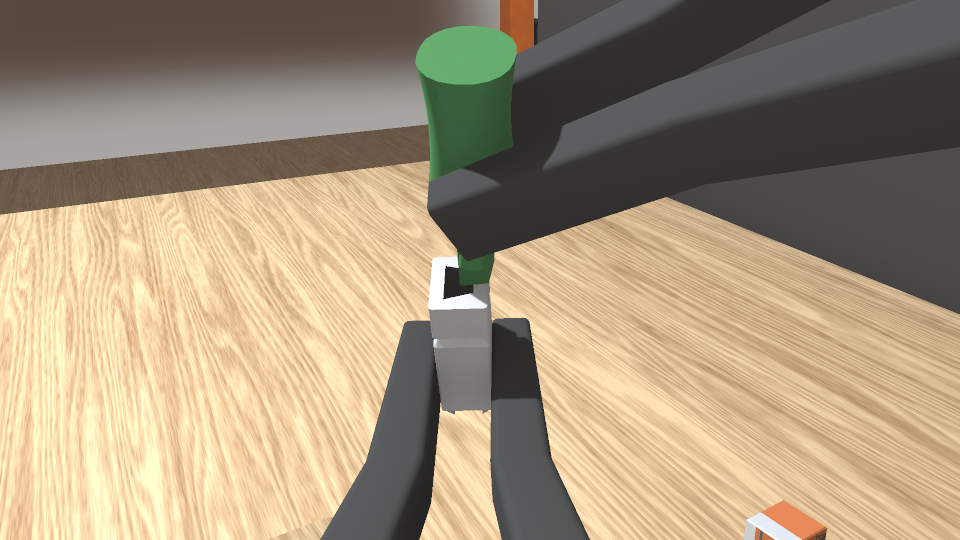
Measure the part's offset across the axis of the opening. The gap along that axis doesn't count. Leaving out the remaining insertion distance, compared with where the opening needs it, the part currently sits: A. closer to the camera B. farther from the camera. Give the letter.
B
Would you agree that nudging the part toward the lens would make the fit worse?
No
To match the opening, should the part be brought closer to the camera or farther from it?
Closer
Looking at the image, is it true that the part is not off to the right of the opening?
No
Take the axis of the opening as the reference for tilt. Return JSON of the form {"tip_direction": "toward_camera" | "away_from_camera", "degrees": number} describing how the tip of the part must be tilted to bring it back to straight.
{"tip_direction": "toward_camera", "degrees": 5.0}
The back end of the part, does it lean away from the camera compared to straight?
No
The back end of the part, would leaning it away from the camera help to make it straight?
Yes
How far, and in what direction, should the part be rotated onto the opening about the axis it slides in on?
10.3 degrees counterclockwise
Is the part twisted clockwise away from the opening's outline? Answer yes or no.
Yes
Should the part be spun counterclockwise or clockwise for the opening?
Counterclockwise
